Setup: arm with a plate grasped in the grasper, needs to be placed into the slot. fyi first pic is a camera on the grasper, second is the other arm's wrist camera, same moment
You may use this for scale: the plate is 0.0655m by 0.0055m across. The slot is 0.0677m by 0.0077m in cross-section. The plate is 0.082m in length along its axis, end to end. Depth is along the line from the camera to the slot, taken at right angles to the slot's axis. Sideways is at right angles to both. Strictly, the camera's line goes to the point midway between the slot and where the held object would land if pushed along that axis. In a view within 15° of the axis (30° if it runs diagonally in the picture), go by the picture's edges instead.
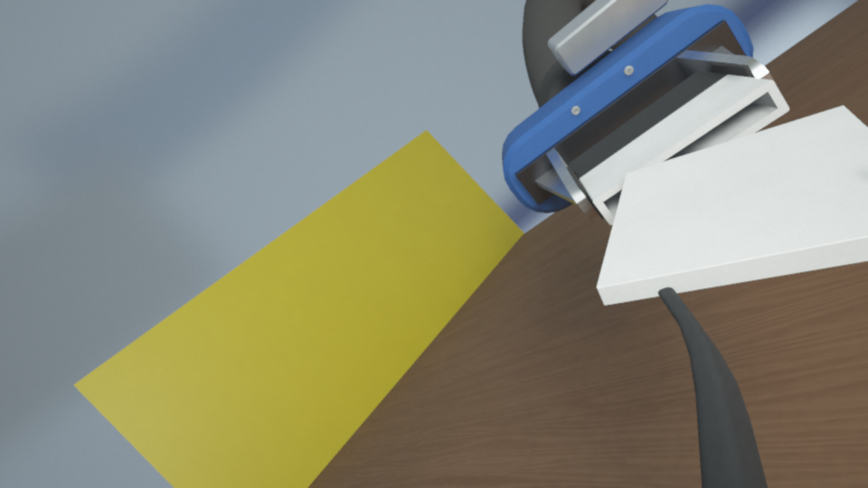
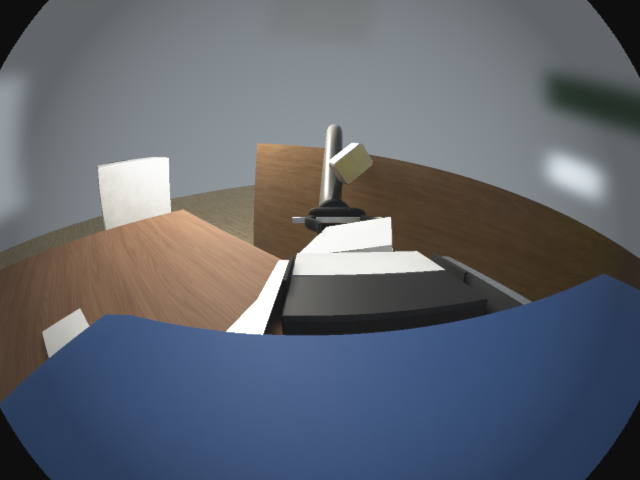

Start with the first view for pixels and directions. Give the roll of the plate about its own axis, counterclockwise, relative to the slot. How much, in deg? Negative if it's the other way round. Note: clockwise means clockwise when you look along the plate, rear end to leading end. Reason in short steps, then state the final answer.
Across its leading end, its midline runs from (629, 179) to (845, 113)
Matched to the slot, that would run from (637, 195) to (836, 92)
So it's rolled about 13° clockwise
Final answer: -13
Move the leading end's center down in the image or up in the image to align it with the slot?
Down
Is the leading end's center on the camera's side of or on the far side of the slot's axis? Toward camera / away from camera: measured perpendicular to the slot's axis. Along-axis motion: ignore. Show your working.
The first view: leading end at (725, 150), slot at (685, 157)
The second view: leading end at (341, 255), slot at (360, 263)
Let g be the gap along the axis, d the offset away from the first view's camera, and s the offset downward in the first view
s ≈ -8.4 mm
In the first view it looks 8.9 mm out along the axis: 0.4 g + 0.91 d + 0.05 s = 8.9
In the second view it looks 10.8 mm out along the axis: 0.38 g - 0.5 d - 0.78 s = 10.8
Solving: g = 15.6 mm, d = 3.4 mm
Final answer: Far side
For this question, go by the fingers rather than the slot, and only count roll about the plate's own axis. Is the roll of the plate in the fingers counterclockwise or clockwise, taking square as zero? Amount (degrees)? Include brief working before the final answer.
Across its leading end, its midline runs from (629, 179) to (845, 113)
Square in the fingers, that would run from (638, 196) to (835, 91)
So it's rolled about 14° clockwise
Final answer: Clockwise, 14°
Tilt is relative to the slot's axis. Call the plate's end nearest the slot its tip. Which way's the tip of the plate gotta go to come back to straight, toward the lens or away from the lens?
Toward
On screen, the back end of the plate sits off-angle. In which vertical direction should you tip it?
Up
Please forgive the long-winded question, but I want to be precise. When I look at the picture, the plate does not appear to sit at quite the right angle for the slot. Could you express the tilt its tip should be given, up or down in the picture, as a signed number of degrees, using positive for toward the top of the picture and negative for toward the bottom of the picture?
-14°
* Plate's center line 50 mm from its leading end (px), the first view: (738, 208)
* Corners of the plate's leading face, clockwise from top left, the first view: (626, 173), (843, 105), (847, 121), (631, 185)
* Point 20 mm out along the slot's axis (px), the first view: (707, 170)
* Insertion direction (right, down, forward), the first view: [0.11, -0.38, 0.92]
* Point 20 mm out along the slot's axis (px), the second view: (354, 254)
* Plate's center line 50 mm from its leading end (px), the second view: (353, 233)
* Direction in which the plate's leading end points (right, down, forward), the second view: [-0.30, 0.30, -0.91]
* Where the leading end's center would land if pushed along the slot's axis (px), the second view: (345, 262)
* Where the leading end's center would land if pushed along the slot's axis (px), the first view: (707, 141)
